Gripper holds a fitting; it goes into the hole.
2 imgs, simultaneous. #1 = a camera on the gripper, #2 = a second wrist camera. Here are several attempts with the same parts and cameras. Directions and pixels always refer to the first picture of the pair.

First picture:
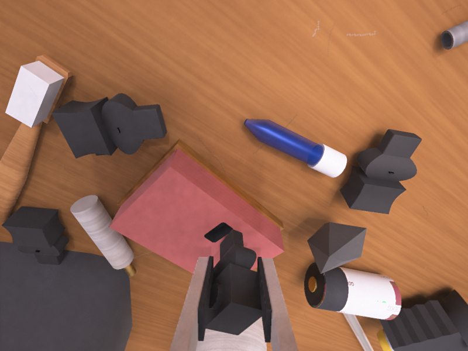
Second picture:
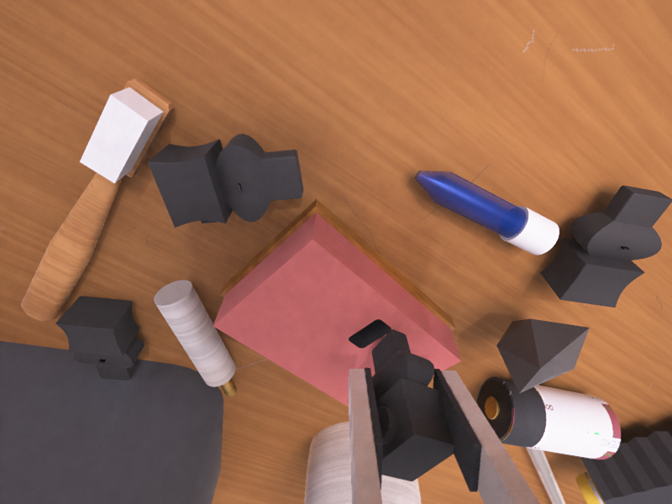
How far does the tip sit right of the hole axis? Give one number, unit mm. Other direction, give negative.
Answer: 6
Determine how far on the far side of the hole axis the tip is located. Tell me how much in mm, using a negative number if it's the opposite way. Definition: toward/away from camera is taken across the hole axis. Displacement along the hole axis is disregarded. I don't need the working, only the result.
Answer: 1
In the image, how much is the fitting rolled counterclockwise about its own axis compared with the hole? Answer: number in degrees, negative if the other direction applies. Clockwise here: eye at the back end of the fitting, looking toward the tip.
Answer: 14.4
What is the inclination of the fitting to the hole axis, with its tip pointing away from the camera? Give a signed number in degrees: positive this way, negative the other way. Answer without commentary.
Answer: -0.2
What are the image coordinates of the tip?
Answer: (230, 238)
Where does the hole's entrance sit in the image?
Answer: (218, 232)

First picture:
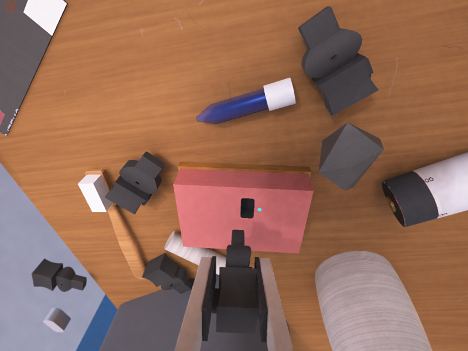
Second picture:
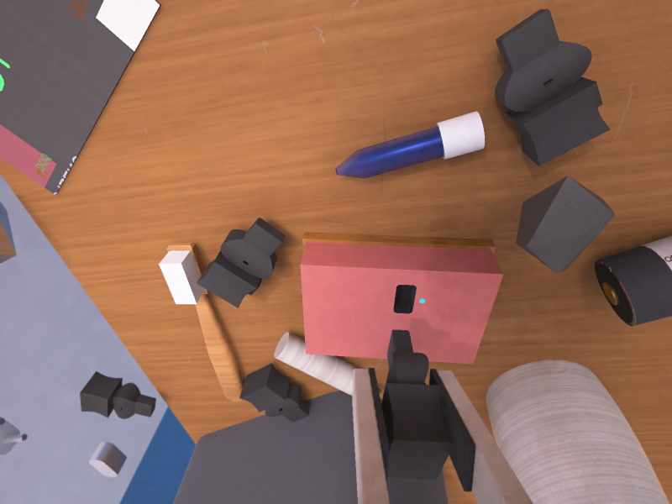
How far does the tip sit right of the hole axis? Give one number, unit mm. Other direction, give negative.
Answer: -4
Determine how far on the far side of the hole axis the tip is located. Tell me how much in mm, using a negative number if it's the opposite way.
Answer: 0
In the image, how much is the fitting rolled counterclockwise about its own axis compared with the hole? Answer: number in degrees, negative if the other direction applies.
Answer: -2.8
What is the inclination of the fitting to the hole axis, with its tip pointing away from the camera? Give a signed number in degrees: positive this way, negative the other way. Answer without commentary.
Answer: -2.2
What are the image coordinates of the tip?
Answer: (237, 238)
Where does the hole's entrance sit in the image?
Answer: (247, 208)

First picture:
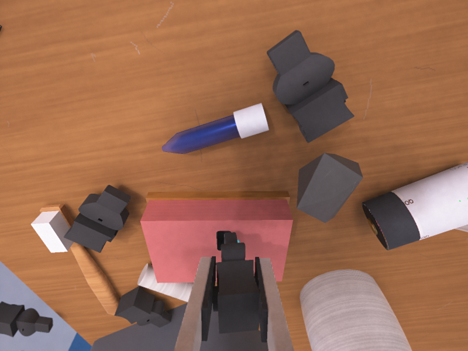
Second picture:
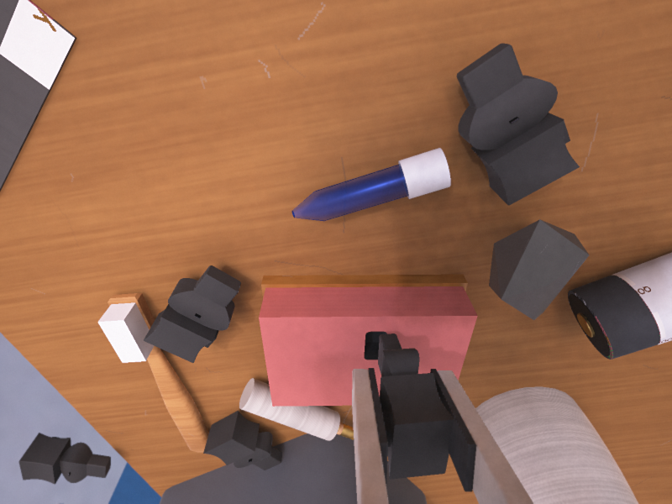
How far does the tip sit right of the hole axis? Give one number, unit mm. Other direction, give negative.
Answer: 3
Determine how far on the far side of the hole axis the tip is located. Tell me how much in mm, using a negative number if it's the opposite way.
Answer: -4
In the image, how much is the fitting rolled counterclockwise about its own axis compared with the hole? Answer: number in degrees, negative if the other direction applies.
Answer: 0.0
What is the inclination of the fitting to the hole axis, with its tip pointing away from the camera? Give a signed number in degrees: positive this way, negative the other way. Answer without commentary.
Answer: 7.8
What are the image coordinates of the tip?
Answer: (230, 242)
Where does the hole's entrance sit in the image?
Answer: (224, 241)

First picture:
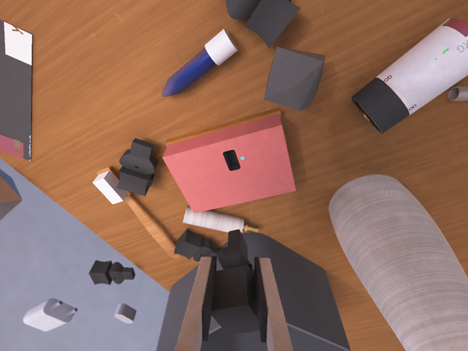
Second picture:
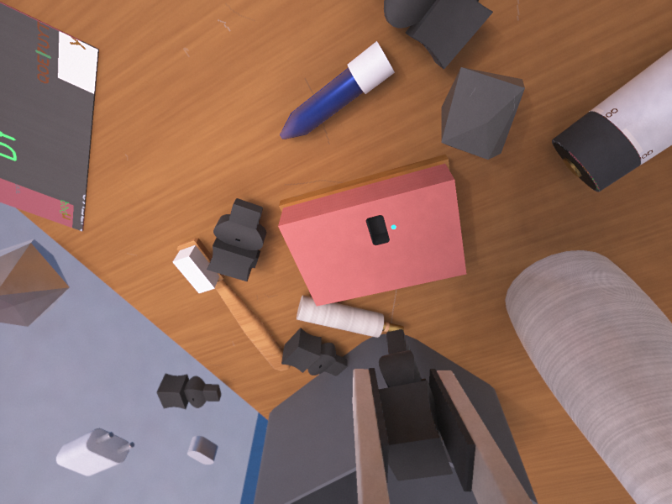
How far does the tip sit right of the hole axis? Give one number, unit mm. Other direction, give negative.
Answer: 4
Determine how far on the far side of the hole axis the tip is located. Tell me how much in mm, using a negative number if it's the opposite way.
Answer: 12
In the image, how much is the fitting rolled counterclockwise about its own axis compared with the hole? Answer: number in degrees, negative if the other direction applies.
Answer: 2.1
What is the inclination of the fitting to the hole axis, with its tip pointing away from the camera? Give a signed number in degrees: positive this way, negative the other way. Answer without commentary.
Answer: 0.0
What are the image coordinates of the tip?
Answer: (238, 238)
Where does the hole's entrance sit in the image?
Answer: (231, 160)
